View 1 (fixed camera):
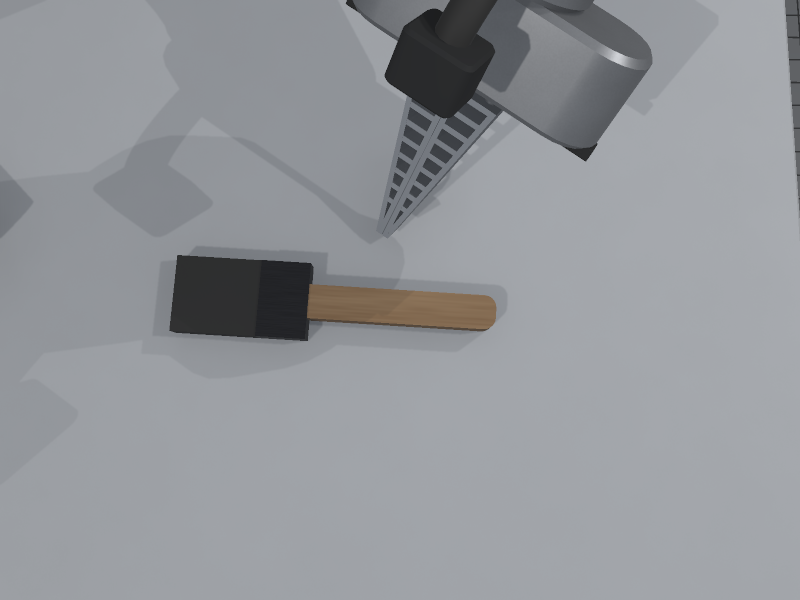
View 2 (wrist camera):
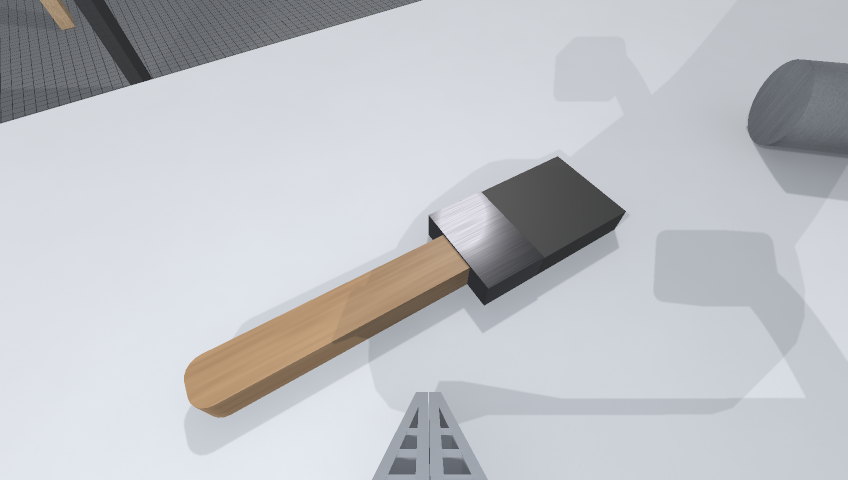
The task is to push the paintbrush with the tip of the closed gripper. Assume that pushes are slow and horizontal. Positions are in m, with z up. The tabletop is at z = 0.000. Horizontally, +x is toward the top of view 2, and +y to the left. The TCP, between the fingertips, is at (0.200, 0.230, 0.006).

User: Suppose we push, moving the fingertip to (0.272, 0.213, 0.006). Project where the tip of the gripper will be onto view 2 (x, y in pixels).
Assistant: (469, 229)

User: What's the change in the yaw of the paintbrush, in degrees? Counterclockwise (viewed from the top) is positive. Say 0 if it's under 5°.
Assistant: 0

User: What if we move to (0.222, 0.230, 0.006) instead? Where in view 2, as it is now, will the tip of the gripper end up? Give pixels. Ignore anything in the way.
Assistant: (428, 342)

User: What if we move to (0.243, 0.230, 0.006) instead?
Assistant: (427, 290)
